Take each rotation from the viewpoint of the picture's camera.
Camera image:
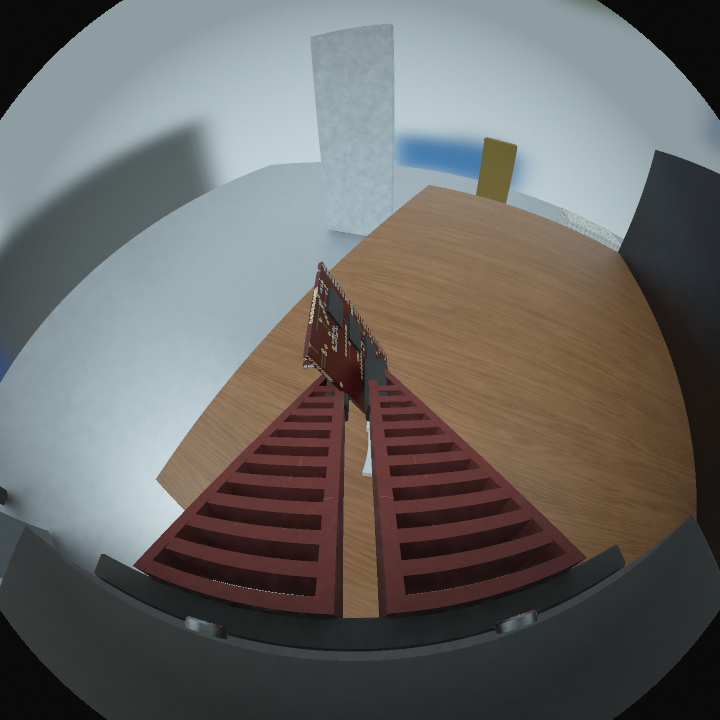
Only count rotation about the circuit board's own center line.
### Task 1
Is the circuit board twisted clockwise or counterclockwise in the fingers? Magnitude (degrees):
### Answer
27 degrees counterclockwise
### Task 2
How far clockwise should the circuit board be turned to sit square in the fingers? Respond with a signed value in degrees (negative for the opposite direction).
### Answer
27
